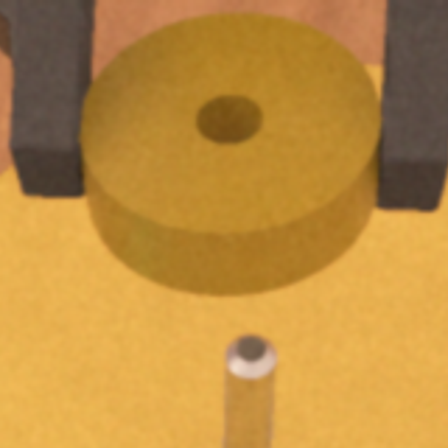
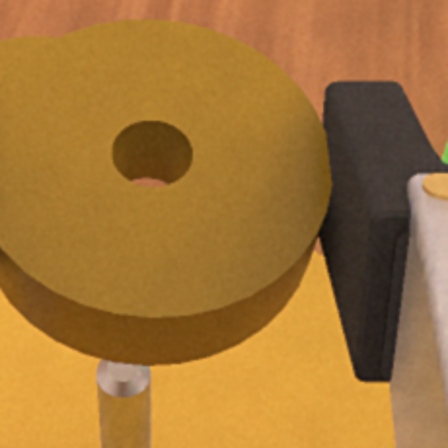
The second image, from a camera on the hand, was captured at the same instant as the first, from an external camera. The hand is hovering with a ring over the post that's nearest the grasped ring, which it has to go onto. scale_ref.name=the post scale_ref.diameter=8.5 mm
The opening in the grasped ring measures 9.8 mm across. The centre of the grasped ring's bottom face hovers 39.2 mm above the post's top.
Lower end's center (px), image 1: [231, 186]
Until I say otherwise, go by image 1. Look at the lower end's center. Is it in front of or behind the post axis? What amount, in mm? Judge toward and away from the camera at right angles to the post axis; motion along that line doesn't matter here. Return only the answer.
Behind, 0.4 mm
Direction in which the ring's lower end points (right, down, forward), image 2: [-0.05, 0.61, 0.79]
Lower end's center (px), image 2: [147, 209]
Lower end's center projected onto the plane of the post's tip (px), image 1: [228, 347]
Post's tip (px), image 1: [251, 349]
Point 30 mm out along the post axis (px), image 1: [255, 229]
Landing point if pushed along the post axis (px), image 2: [147, 368]
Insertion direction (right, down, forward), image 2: [0.00, 0.69, 0.72]
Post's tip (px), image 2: [123, 367]
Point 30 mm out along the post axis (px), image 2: [119, 251]
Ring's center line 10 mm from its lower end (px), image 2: [151, 165]
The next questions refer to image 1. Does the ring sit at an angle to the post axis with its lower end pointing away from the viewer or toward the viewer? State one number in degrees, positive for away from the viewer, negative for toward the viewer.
-6.4
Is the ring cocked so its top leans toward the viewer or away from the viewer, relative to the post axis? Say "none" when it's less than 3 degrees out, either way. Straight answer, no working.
Away
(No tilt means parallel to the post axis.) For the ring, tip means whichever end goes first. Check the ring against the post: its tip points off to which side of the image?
Right
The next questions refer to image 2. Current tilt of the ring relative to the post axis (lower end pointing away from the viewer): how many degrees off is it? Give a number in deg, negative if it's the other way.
6.4
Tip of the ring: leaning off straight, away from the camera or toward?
Away
